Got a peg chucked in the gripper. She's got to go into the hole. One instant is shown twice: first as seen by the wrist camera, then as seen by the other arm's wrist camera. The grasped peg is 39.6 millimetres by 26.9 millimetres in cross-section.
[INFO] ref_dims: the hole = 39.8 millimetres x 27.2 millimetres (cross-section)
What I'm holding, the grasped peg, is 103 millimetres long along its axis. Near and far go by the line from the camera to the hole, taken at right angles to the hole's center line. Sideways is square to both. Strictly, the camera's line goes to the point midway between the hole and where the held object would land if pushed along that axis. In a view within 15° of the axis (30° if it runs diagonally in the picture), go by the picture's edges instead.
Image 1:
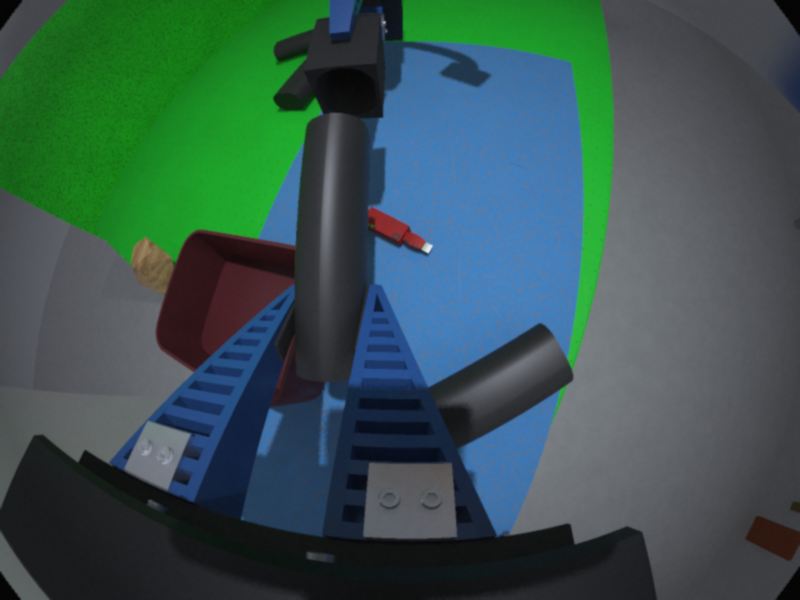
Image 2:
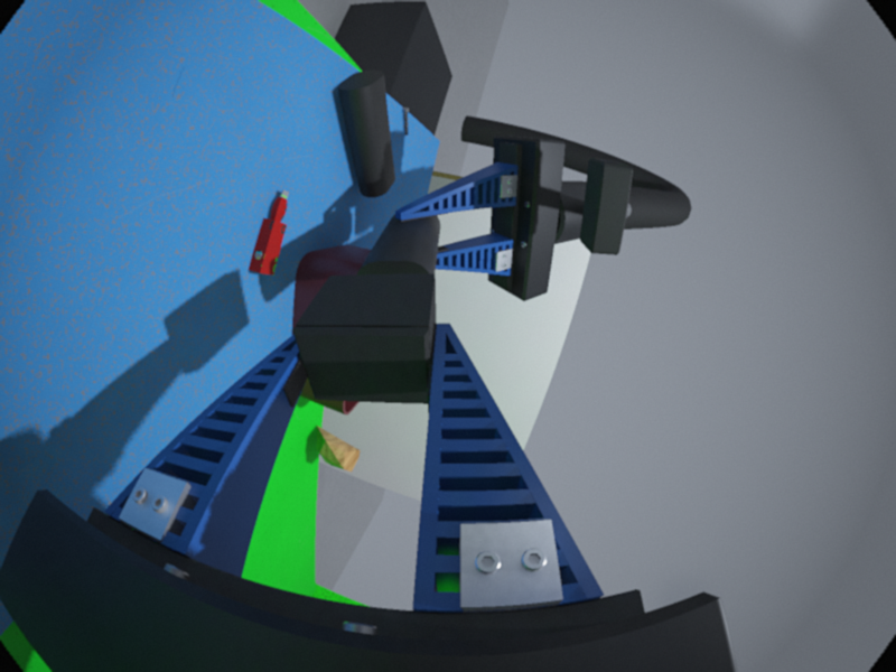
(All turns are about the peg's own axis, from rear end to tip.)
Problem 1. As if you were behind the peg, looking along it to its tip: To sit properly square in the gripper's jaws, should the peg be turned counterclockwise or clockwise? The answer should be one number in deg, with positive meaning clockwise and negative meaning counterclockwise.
0

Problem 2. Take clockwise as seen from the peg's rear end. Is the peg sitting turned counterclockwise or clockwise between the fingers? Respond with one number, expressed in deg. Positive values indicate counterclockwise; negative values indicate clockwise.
0
